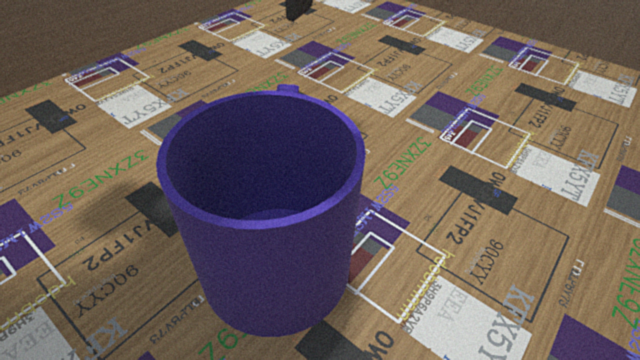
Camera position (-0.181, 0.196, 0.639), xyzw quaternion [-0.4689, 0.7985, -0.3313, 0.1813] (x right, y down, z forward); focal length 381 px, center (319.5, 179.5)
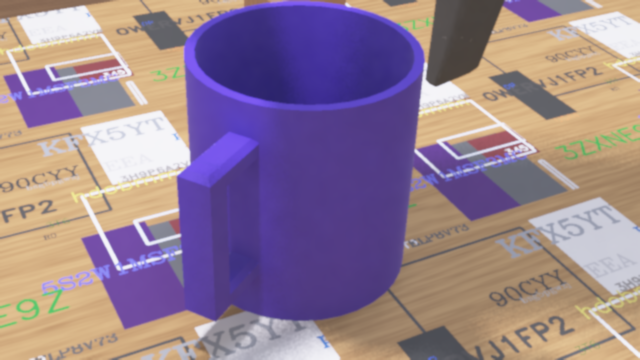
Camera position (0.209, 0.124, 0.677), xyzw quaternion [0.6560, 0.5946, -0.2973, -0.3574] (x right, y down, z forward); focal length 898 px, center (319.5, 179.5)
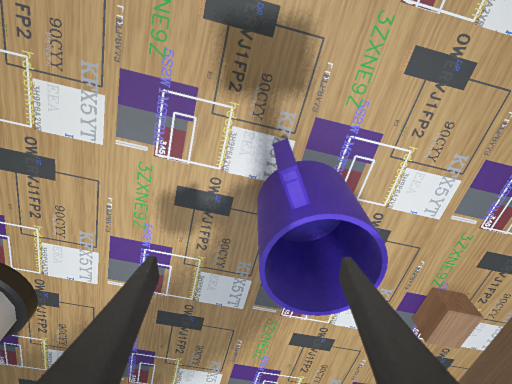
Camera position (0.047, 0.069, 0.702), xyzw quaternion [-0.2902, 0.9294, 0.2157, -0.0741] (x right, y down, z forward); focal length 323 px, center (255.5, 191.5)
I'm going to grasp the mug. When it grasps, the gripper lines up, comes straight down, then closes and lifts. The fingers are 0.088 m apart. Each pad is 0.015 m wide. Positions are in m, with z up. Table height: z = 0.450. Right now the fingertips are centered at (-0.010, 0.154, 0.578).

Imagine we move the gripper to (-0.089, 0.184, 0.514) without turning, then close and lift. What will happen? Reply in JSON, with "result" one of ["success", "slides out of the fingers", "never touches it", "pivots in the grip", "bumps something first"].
{"result": "slides out of the fingers"}
